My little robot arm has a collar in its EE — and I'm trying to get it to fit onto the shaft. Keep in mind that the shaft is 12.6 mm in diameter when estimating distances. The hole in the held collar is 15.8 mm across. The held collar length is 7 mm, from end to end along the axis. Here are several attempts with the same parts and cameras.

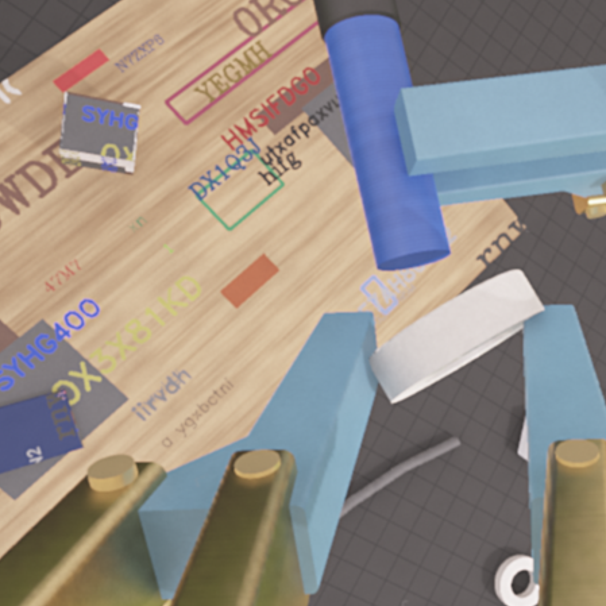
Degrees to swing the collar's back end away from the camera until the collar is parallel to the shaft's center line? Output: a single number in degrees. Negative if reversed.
0
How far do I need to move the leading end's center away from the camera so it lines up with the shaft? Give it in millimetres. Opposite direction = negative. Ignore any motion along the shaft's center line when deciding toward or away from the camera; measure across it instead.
9
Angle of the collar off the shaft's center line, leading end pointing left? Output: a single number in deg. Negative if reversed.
18
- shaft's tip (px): (414, 260)

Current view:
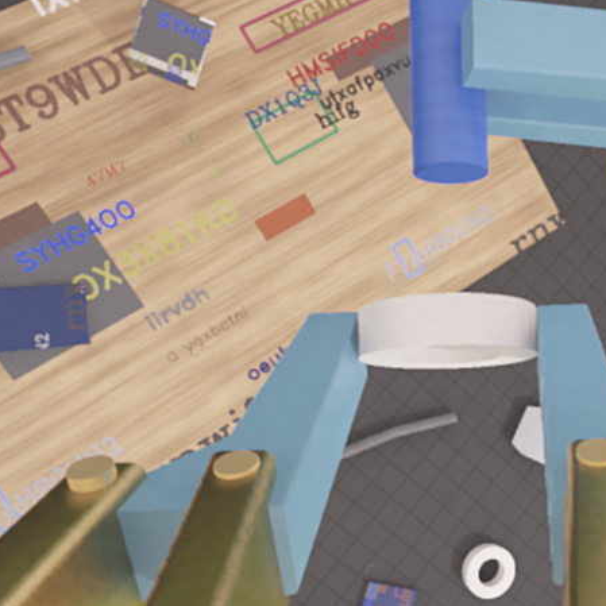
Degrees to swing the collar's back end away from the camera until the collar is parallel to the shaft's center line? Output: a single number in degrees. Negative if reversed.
3
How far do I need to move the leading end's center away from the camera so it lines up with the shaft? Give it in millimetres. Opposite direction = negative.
7
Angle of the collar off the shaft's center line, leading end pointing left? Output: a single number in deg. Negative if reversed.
0
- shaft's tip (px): (450, 173)

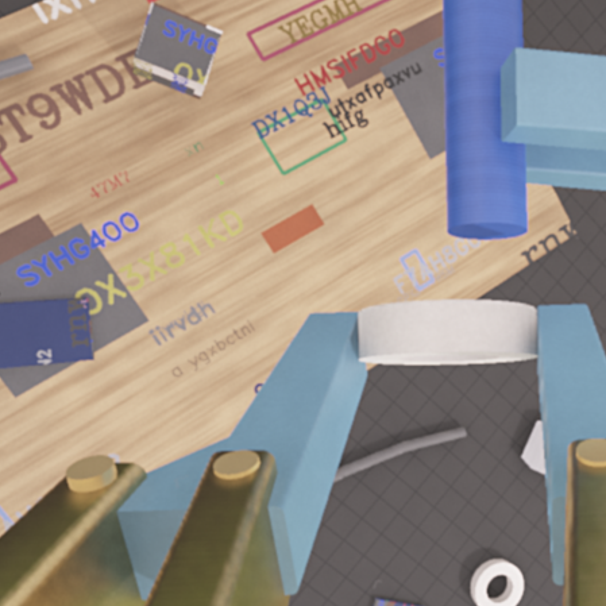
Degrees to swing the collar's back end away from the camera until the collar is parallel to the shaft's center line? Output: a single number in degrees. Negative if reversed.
0
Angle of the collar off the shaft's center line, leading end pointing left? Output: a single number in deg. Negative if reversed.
0
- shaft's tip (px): (487, 231)

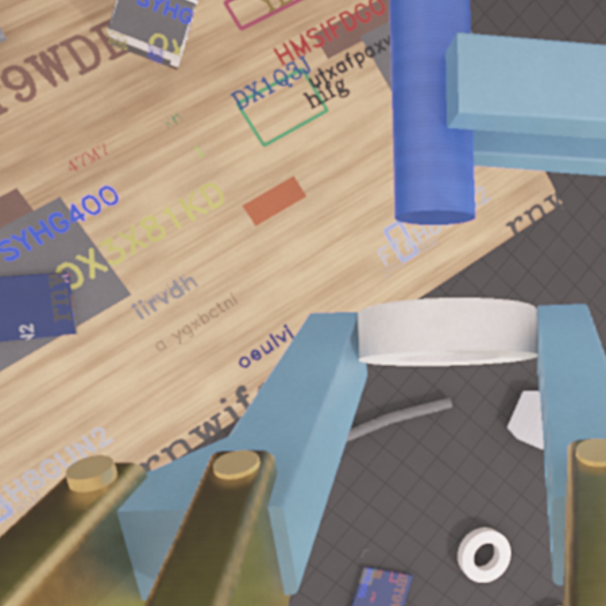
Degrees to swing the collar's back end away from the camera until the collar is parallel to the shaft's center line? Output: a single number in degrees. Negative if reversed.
3
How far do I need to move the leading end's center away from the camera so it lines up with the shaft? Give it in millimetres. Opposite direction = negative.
0
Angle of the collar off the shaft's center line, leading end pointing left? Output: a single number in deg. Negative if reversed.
0
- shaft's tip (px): (435, 218)

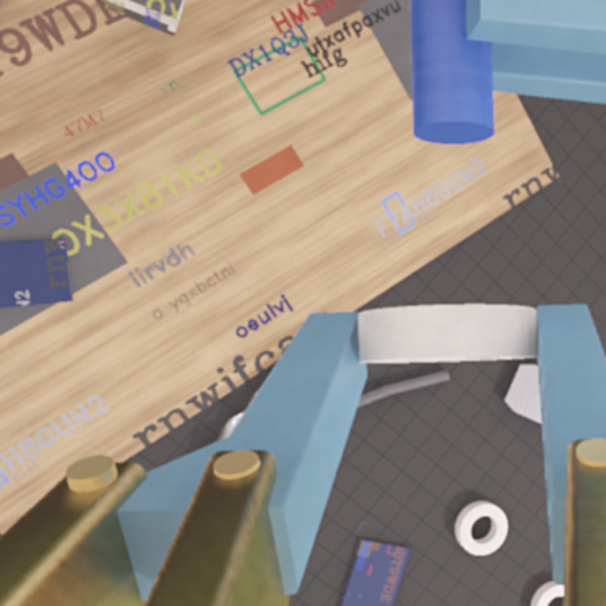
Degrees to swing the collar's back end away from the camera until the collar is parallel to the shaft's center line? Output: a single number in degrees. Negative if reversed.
0
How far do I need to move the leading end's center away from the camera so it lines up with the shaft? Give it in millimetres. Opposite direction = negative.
0
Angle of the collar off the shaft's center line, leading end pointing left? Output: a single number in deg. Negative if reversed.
0
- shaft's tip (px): (454, 133)

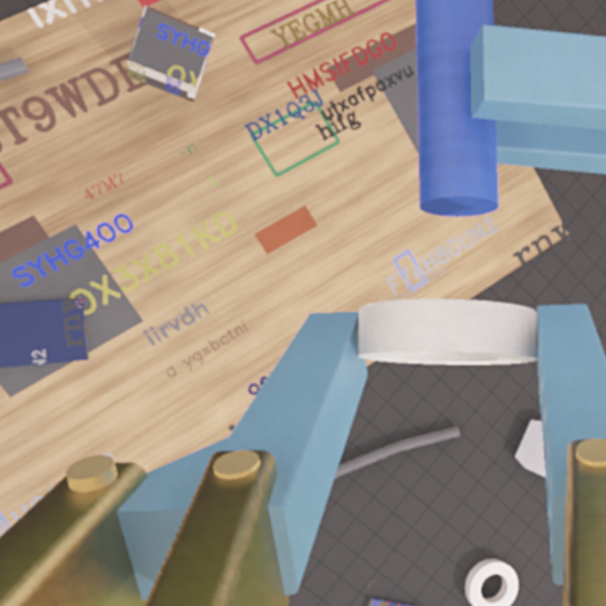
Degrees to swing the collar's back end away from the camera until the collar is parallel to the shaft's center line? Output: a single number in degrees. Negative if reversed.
-1
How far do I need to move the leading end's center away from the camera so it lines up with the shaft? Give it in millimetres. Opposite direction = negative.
2
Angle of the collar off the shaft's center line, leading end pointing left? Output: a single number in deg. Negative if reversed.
-2
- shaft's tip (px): (459, 207)

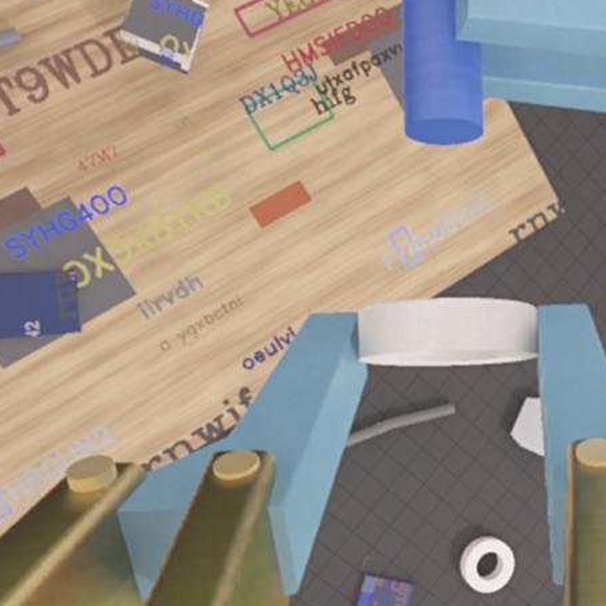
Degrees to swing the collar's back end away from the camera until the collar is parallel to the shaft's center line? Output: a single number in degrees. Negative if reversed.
0
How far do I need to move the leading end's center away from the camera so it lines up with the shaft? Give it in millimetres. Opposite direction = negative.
0
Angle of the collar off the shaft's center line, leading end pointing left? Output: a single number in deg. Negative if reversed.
0
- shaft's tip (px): (444, 132)

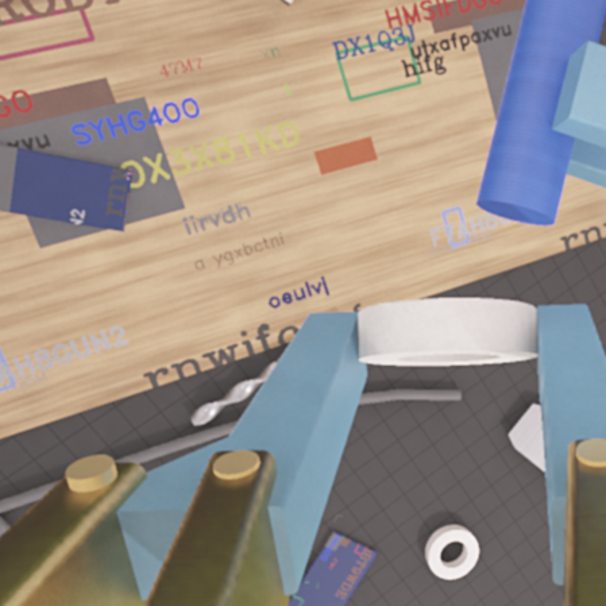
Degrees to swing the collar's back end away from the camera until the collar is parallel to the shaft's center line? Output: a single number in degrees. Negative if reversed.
4
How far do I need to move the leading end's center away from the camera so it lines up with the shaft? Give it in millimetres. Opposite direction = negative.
-1
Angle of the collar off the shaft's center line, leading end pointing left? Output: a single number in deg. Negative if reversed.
15
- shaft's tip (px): (515, 213)
